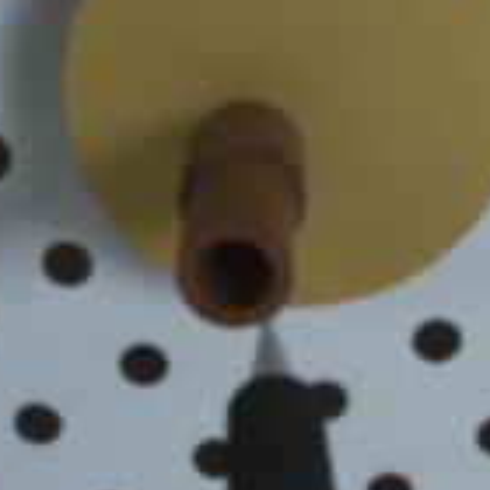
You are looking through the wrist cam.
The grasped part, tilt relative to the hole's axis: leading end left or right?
left
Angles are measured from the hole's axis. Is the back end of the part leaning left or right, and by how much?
Right, 3°
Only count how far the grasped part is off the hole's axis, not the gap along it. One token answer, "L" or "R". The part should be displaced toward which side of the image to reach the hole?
L
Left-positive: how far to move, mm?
5 mm
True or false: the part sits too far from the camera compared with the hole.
True
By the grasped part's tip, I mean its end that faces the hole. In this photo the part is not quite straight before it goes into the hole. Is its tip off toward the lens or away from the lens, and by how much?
Away from the lens, 5°
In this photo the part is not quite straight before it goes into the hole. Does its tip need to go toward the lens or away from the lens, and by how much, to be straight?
Toward the lens, 5°
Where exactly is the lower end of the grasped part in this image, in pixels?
(267, 320)
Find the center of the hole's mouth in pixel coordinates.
(234, 276)
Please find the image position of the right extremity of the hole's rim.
(275, 278)
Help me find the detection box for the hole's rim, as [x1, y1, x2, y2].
[193, 239, 274, 311]
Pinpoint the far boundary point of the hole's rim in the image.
(232, 312)
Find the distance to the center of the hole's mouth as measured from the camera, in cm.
18.0 cm
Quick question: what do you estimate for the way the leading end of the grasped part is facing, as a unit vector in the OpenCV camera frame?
[-0.05, -0.28, 0.96]
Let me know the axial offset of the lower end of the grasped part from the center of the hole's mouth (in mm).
7 mm
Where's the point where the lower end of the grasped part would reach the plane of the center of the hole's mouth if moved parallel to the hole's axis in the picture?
(268, 297)
